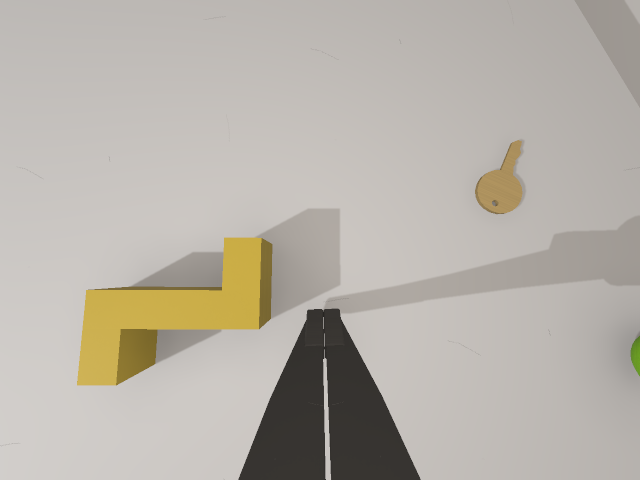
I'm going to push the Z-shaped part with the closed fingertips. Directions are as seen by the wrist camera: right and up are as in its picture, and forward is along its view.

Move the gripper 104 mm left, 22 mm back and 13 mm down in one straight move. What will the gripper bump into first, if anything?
The Z-shaped part

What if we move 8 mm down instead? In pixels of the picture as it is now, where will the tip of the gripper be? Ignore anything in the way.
[323, 329]

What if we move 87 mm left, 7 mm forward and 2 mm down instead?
[179, 316]
